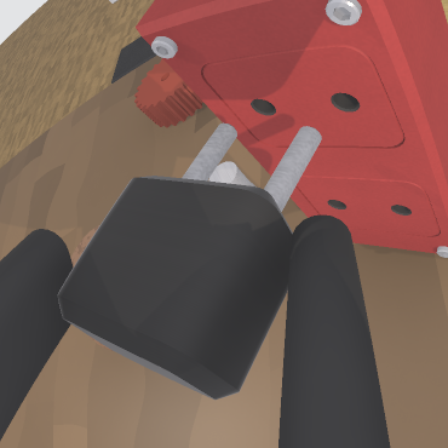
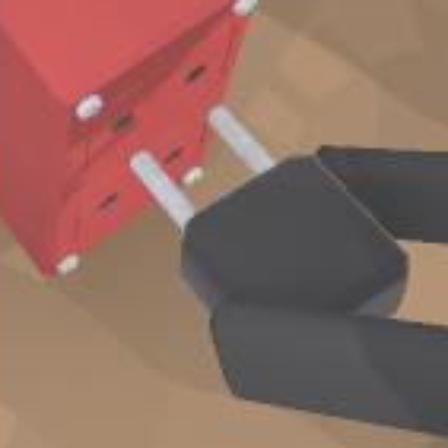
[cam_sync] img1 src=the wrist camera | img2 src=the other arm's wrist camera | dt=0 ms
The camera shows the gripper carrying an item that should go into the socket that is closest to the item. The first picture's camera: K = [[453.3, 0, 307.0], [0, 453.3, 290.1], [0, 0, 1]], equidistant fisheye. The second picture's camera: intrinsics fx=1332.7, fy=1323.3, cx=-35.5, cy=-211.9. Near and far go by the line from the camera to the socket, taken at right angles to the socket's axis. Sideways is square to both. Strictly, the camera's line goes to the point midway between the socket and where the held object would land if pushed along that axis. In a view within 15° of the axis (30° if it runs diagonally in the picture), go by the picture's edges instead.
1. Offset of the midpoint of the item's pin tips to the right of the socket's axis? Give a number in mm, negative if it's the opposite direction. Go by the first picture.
-4.2
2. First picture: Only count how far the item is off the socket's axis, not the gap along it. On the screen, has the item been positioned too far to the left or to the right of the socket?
It has been positioned too far to the left.
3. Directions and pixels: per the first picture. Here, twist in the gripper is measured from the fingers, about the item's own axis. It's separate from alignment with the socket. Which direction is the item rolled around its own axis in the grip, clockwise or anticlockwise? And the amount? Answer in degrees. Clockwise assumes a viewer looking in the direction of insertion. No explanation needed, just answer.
18° anticlockwise
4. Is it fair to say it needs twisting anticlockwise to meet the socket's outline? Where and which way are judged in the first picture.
Yes
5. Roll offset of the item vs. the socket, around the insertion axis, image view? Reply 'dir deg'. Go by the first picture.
cw 4
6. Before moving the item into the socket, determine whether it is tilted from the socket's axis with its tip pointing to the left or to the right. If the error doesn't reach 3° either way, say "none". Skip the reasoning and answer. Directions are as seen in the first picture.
Right
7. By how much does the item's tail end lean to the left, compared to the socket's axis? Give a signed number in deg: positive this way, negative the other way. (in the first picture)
8
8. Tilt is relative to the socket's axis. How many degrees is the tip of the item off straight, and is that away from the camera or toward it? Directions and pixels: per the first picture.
6°, away from the camera
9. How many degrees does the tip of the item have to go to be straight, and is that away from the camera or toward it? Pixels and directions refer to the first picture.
6°, toward the camera
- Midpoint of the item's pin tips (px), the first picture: [267, 130]
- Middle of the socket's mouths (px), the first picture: [302, 104]
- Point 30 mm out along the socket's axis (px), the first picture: [250, 238]
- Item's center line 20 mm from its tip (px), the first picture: [216, 211]
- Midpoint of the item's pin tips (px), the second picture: [176, 134]
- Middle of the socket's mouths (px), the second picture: [159, 98]
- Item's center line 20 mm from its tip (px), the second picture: [242, 210]
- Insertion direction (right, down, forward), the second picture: [-0.56, -0.64, 0.52]
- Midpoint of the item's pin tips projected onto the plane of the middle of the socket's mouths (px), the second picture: [148, 100]
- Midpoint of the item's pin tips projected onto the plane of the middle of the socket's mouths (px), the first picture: [282, 96]
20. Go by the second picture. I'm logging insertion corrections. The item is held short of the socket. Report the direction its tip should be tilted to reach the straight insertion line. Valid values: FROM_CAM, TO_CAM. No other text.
TO_CAM
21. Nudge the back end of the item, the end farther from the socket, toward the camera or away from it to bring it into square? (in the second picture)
Away from it
